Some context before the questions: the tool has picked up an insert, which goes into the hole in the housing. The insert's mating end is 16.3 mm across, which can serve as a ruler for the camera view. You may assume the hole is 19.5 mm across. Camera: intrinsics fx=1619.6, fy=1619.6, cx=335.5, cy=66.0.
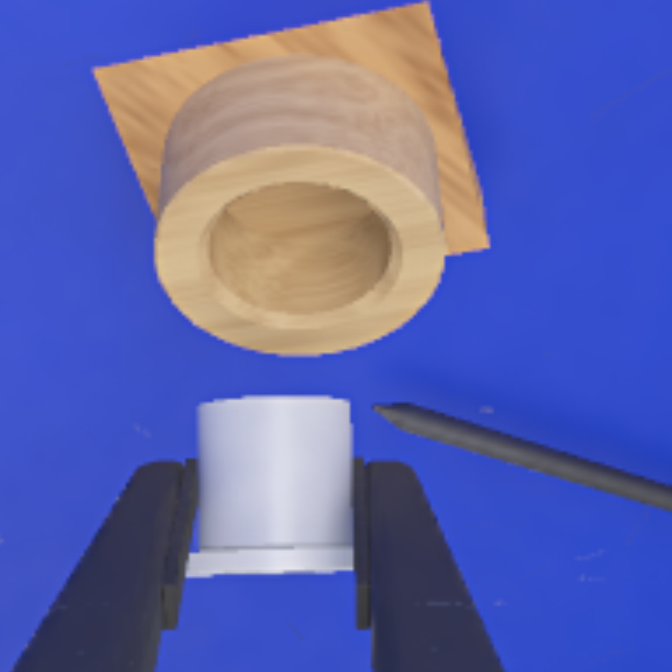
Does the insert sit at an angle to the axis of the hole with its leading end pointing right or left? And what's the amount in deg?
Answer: left, 2°

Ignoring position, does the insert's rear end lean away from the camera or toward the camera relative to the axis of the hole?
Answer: away

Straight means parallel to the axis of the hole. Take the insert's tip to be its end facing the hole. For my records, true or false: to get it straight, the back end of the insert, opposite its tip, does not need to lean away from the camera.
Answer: True

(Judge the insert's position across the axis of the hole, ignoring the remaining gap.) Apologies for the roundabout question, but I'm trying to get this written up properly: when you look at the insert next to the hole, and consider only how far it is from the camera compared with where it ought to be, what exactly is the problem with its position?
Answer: It's too far from the camera

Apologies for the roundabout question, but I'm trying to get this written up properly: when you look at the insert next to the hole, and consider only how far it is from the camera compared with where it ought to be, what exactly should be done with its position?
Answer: Move it closer to the camera

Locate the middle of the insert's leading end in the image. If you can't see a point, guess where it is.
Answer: (274, 405)

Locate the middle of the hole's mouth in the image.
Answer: (300, 258)

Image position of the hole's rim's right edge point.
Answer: (391, 259)

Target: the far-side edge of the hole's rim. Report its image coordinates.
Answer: (298, 322)

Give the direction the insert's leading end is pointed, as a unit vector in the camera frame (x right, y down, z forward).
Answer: [-0.03, -0.95, 0.31]

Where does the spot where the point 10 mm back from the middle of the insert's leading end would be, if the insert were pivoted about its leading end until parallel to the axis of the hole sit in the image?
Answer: (273, 481)

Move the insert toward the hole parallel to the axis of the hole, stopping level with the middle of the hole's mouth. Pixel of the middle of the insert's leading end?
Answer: (275, 356)
